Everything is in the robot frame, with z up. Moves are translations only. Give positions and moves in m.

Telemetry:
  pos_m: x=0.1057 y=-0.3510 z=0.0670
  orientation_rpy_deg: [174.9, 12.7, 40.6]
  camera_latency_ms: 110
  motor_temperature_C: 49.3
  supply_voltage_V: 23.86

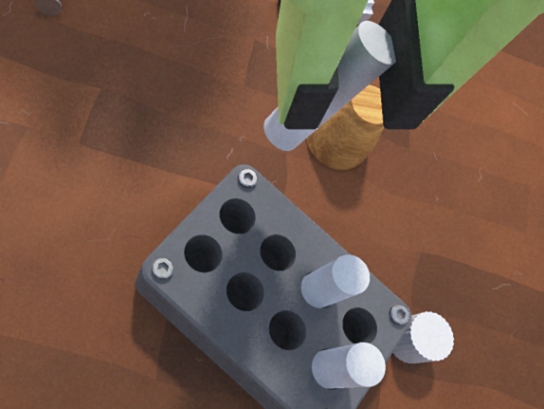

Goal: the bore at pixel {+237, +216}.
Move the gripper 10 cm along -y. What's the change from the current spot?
x=0.0000 y=-0.1000 z=0.0000

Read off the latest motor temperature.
49.3 C

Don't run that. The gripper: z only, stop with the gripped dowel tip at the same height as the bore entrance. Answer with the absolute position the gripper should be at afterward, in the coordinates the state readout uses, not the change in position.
x=0.1057 y=-0.3510 z=0.0406
